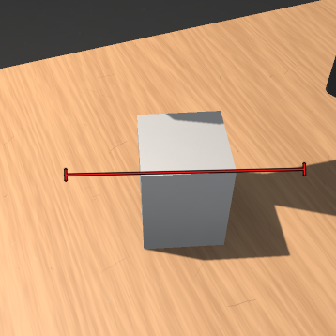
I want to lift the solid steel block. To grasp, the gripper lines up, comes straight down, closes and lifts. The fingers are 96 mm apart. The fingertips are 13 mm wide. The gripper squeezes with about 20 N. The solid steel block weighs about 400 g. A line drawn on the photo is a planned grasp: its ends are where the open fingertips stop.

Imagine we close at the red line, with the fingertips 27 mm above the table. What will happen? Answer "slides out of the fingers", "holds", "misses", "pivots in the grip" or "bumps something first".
holds
